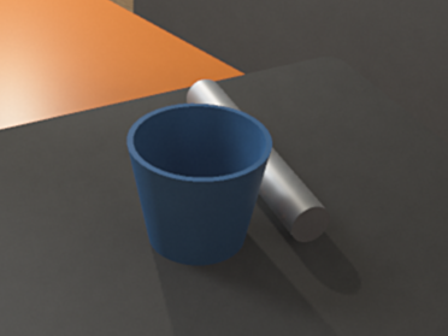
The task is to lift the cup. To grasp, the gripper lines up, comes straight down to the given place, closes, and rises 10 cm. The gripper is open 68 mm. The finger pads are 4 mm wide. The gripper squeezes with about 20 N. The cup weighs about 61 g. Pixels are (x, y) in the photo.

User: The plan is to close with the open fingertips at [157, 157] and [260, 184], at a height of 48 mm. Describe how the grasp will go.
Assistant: A finger hits the cup on the way in.
